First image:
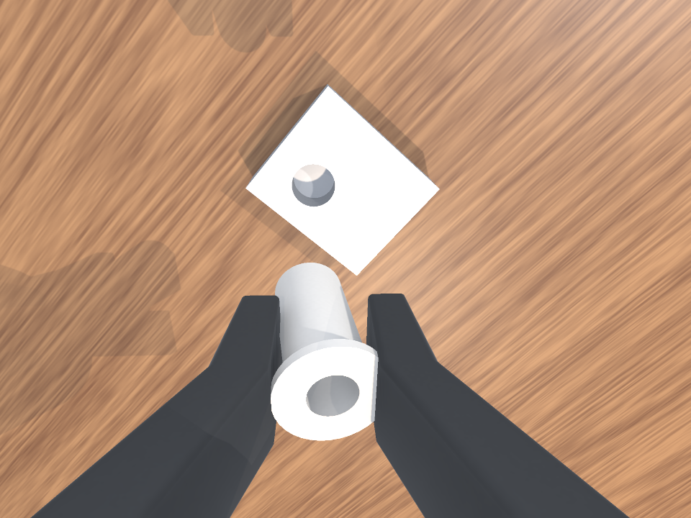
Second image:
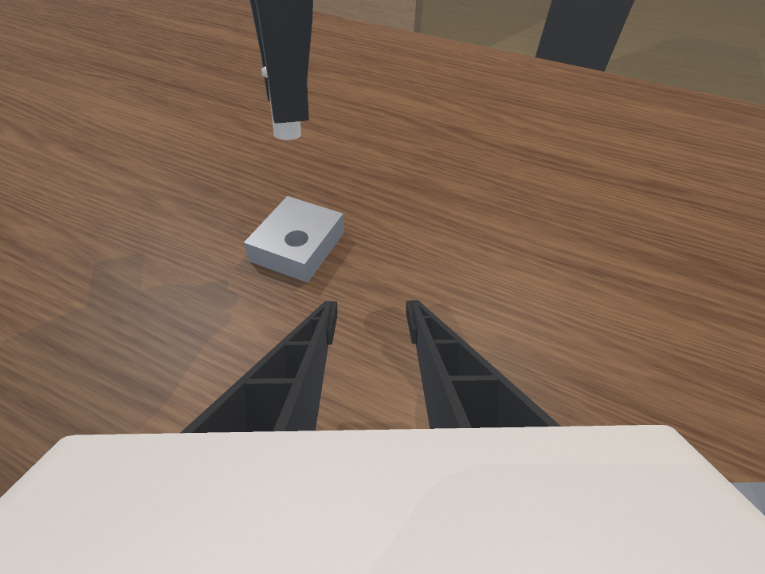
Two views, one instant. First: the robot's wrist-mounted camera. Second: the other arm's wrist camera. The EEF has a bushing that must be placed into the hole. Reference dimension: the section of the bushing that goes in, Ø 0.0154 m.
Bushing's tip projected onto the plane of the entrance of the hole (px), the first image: (313, 199)
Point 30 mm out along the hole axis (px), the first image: (311, 207)

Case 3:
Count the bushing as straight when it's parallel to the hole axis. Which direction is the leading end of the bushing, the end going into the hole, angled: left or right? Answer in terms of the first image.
left

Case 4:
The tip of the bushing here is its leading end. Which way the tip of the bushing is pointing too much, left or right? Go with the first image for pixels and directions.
It points too much to the left.
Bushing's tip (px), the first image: (308, 291)
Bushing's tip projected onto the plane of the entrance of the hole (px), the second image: (303, 237)
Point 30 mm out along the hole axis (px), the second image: (290, 205)
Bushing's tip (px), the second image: (287, 134)
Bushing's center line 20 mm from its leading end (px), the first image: (320, 345)

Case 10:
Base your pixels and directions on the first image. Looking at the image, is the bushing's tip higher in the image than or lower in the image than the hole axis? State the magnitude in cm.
0.5 cm lower
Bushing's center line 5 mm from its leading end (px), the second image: (286, 125)
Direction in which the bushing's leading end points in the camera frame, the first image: [-0.19, -0.46, 0.87]
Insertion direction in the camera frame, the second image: [-0.03, 0.64, 0.77]
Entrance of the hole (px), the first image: (313, 185)
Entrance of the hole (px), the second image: (296, 238)

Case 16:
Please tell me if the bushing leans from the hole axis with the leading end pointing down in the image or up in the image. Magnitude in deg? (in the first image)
5° up

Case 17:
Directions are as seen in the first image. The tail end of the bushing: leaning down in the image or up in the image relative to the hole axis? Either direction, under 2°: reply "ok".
Down

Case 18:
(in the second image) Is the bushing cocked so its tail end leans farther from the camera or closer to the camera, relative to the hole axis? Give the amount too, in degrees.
9° farther

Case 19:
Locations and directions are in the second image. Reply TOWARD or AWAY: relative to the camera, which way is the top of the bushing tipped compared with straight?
AWAY

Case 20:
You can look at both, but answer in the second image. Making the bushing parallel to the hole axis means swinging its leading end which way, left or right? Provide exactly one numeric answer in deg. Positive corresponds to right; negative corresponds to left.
4
